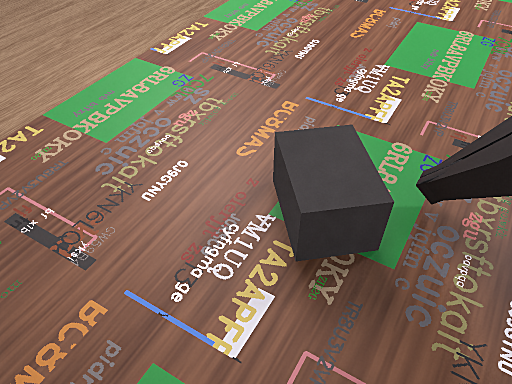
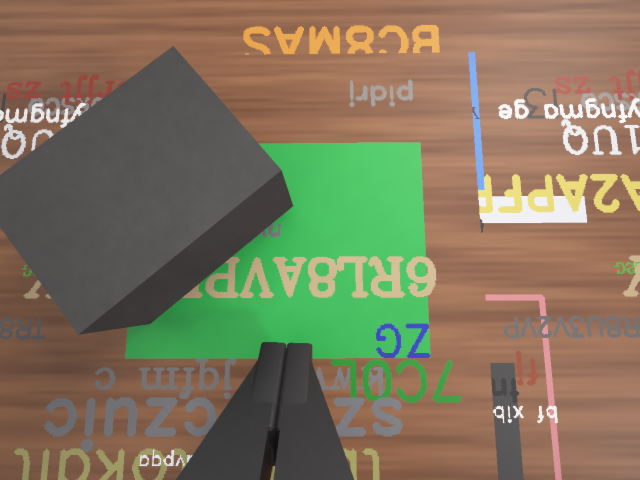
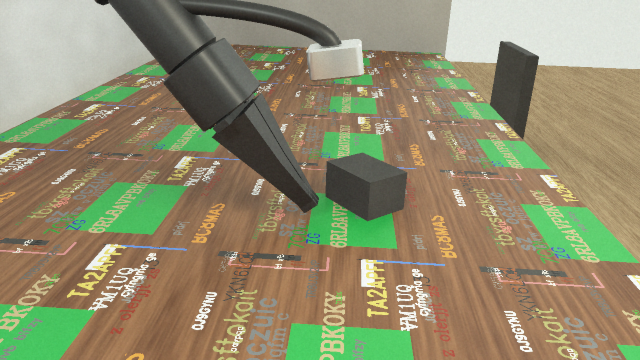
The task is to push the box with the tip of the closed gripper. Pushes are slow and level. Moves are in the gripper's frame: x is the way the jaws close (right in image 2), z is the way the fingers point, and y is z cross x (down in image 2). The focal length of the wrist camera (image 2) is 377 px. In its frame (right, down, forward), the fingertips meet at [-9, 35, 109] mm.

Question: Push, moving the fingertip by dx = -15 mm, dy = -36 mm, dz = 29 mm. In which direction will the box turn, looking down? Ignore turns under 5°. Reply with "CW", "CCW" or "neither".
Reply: CCW

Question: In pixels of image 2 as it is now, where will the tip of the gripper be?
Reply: [245, 203]

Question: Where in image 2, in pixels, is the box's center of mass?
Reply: [160, 200]

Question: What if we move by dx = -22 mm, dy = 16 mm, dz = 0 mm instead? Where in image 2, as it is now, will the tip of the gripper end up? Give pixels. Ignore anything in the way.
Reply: [218, 393]

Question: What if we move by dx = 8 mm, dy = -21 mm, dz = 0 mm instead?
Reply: [315, 302]

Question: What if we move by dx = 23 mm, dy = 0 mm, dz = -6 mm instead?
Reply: [367, 380]

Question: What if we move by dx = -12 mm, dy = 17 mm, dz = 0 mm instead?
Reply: [251, 397]
